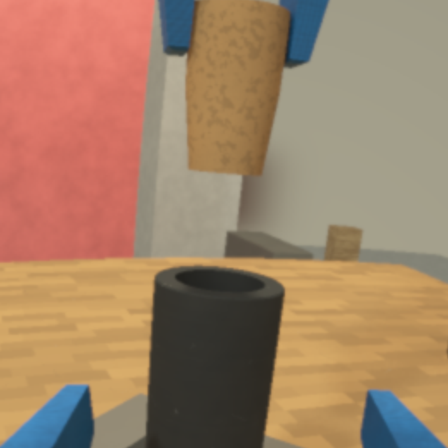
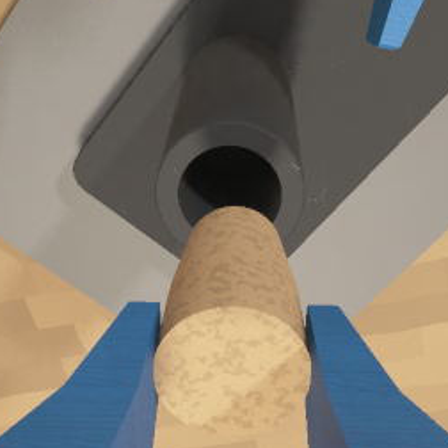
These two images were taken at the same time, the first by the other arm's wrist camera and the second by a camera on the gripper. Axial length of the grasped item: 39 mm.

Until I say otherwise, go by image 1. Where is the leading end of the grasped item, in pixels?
(225,171)
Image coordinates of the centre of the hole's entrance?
(220,280)
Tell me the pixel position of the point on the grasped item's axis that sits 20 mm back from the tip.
(232,87)
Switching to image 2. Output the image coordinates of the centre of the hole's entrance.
(229,196)
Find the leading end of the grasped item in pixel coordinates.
(234,249)
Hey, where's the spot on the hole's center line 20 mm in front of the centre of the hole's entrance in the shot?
(227,237)
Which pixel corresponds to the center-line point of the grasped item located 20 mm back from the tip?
(233,305)
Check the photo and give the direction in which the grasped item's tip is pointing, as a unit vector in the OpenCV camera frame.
[0.01, -0.55, 0.83]
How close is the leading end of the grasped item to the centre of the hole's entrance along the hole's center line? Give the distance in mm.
27 mm
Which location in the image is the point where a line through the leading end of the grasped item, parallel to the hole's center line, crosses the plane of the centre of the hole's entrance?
(237,193)
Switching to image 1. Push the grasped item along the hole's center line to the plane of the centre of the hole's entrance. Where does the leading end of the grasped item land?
(214,280)
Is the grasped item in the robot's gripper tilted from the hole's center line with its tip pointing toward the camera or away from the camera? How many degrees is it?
0°
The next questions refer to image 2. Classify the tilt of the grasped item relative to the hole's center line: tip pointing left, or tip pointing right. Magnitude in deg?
1° left
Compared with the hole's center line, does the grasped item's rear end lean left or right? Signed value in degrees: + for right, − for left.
1
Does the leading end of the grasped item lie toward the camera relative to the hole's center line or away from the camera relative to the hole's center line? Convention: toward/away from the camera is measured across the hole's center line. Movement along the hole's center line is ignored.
toward
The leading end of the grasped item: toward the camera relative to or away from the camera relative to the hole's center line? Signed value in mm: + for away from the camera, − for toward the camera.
-1
